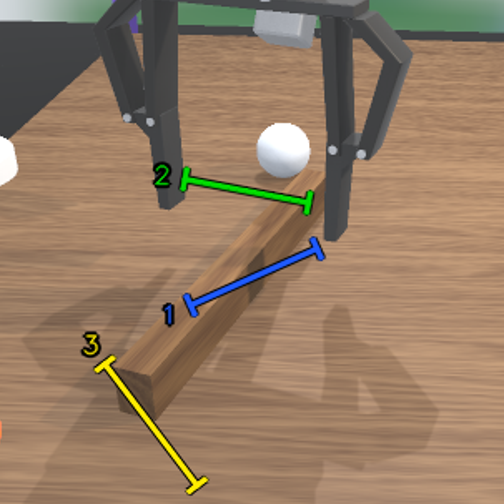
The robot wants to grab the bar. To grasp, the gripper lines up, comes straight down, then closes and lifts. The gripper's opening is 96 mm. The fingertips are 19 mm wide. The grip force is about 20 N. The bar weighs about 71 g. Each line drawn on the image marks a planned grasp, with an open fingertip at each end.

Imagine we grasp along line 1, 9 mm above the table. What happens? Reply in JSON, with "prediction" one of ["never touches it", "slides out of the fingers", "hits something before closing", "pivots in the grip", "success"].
{"prediction": "hits something before closing"}
